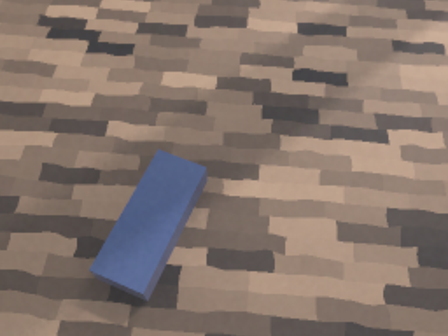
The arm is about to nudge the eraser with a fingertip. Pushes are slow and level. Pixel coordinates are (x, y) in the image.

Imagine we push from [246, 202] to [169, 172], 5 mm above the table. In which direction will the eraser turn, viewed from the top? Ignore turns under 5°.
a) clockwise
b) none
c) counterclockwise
c
